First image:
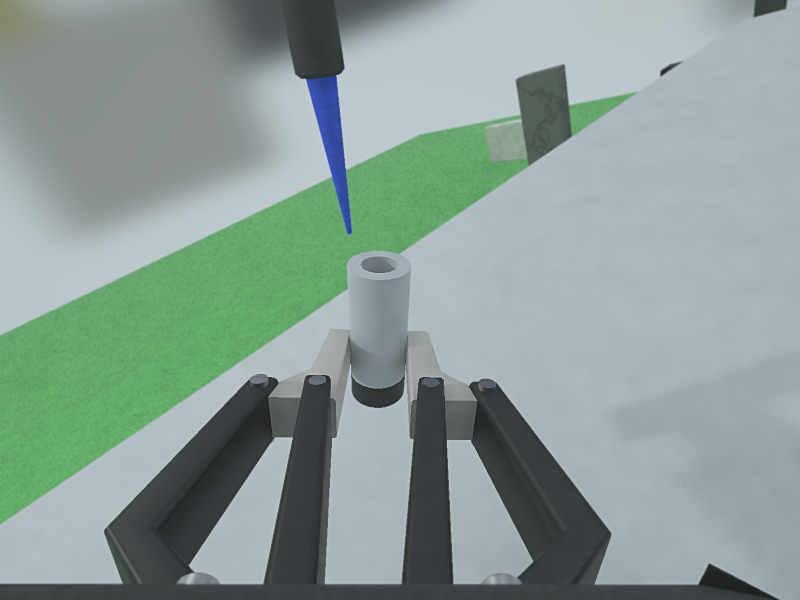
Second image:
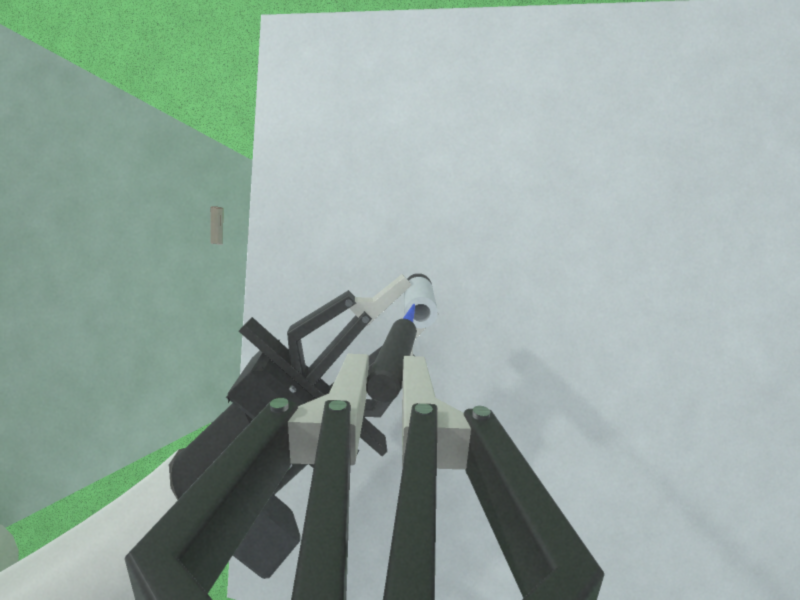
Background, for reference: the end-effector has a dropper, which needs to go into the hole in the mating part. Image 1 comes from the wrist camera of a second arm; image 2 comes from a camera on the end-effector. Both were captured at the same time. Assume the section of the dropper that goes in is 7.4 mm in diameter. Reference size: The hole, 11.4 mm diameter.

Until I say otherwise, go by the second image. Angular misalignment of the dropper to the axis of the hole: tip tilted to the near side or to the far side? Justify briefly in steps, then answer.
If it were straight, the dropper would be seen about 20° from end-on
It's seen about 17° from end-on
Its back end leans 20 - 17 = 3° to the near side, so its tip points to the far side
Answer: far side

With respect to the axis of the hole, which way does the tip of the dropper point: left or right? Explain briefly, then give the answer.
Tip at (413, 304)
50 mm back along its center line: (401, 336)
If it were straight, that would be at (416, 343)
The difference has a component of 14.1 px left
At about 2.27 px/mm, that's 14.1 / 2.27 = 6.2 mm
Its back end leans asin(6.2 / 50) = 7° that way, so its tip points right
Answer: right

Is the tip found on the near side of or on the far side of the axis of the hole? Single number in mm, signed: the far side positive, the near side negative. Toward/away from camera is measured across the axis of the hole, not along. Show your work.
The second image: tip at (413, 304), hole at (420, 312)
The first image: tip at (349, 233), hole at (379, 264)
Let g be the gap along the axis, d the offset away from the second image's camera, and s the offset to the right in the second image
s ≈ -3.6 mm
In the second image it looks -4.9 mm out along the axis: 0.36 g + 0.93 d + 0.02 s = -4.9
In the first image it looks 9.1 mm out along the axis: 0.89 g - 0.28 d + 0.35 s = 9.1
Solving: g = 8.9 mm, d = -8.6 mm
Answer: -8.6

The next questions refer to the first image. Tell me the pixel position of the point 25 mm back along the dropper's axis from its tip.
(333, 146)

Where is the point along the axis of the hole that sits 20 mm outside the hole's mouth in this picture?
(379, 200)

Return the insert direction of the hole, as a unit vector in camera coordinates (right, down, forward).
[-0.04, 0.84, 0.54]

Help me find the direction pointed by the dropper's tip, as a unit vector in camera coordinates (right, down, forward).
[0.09, 0.81, 0.58]

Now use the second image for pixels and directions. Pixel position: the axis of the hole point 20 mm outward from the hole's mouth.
(422, 326)

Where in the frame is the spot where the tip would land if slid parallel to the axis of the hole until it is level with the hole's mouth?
(413, 299)

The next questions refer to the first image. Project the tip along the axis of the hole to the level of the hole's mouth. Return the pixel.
(350, 260)
